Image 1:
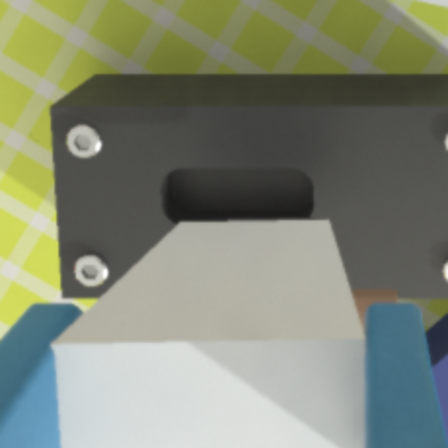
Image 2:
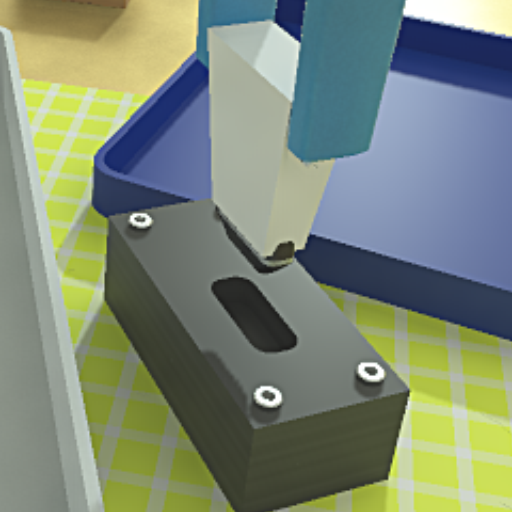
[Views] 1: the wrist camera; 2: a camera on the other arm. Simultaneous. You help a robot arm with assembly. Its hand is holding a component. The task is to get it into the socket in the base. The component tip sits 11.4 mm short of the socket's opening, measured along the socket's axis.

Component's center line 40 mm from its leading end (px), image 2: (277, 73)
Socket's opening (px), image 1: (237, 197)
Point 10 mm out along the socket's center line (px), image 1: (228, 221)
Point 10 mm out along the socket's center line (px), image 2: (258, 273)
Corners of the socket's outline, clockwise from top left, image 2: (204, 282), (246, 273), (305, 346), (260, 356)
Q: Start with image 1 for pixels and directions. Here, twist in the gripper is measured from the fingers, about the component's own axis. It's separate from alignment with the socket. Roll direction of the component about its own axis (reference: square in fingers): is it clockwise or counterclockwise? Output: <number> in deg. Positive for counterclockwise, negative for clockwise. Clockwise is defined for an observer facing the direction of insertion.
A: 1
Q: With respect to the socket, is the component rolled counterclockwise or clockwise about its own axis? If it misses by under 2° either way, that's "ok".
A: ok
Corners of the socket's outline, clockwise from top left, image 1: (160, 168), (313, 168), (314, 226), (162, 226)
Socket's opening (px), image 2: (253, 313)
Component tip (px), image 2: (252, 252)
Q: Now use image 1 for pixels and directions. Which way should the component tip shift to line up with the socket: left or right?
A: Left
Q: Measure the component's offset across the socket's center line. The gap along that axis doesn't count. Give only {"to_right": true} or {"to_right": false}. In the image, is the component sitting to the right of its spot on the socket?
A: {"to_right": true}
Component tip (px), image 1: (261, 231)
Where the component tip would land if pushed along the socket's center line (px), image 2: (246, 297)
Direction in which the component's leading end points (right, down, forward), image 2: [-0.04, 0.84, 0.53]
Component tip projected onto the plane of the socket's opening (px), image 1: (269, 203)
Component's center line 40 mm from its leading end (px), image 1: (216, 385)
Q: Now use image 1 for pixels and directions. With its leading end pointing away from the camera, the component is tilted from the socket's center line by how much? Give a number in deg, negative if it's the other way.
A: 0
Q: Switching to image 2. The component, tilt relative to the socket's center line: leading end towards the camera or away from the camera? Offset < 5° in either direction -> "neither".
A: neither
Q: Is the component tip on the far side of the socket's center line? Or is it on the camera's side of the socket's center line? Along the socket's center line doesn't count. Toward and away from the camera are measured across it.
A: Far side
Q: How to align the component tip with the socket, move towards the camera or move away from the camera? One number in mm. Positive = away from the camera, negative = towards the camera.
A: -5
